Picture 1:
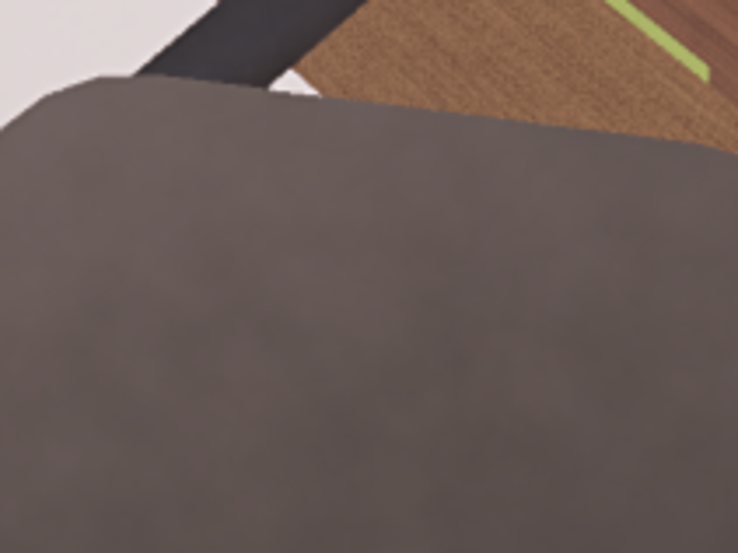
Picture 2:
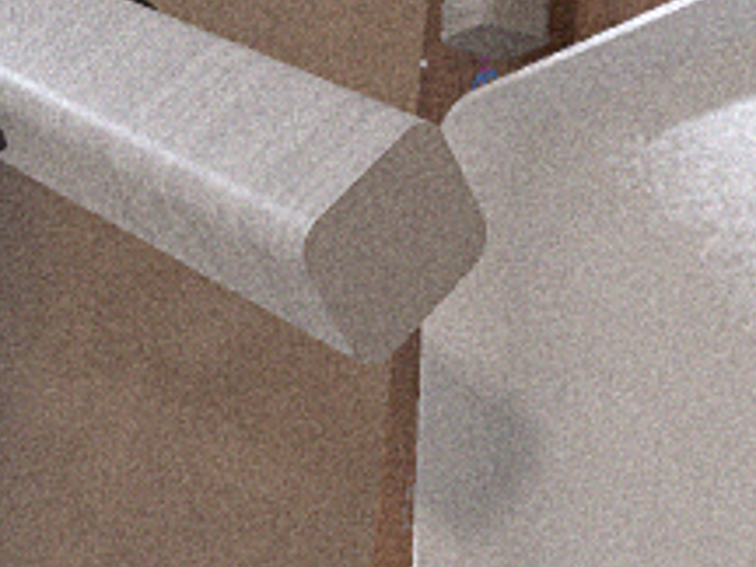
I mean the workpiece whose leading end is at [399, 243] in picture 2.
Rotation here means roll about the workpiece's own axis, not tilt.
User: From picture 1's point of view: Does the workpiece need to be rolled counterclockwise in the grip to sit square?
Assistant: Yes
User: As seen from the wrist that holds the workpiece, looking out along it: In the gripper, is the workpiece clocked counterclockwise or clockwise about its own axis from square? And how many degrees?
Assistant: Clockwise, 9°
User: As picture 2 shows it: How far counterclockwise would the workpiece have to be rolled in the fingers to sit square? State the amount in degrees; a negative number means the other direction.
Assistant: -9
